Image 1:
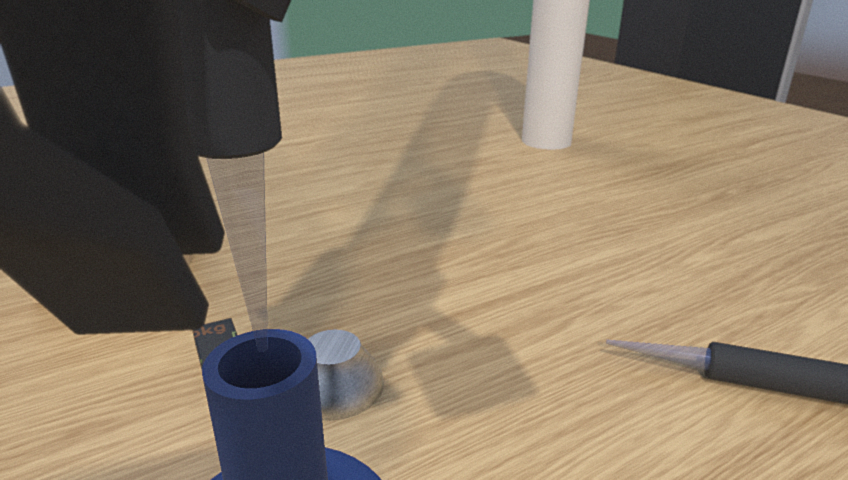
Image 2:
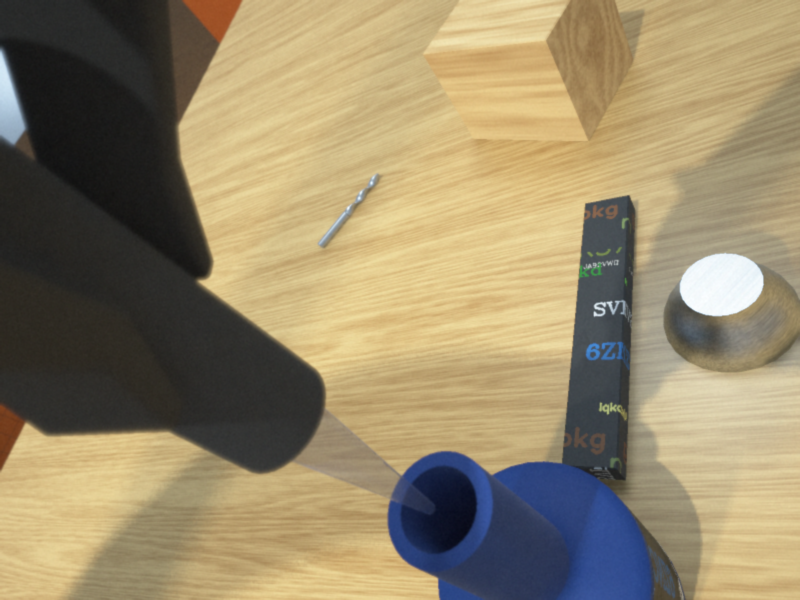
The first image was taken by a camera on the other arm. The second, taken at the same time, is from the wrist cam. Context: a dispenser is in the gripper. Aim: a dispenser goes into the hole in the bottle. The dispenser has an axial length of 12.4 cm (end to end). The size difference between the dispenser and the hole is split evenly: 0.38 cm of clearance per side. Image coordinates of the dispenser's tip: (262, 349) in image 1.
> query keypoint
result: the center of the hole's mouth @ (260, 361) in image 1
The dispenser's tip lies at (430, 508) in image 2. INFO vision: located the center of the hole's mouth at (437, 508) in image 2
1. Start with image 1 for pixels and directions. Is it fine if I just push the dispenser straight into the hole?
Yes. It's lined up and straight, so push it straight in.
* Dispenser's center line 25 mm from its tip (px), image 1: (249, 252)
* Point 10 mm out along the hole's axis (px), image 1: (255, 325)
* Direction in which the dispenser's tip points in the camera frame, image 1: [0.00, 0.89, 0.45]
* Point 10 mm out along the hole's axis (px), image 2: (415, 494)
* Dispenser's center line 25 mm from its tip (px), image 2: (365, 469)
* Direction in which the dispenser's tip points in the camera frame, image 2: [0.51, 0.53, 0.67]
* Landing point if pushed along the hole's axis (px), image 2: (439, 514)
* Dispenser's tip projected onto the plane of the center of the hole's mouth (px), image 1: (264, 363)
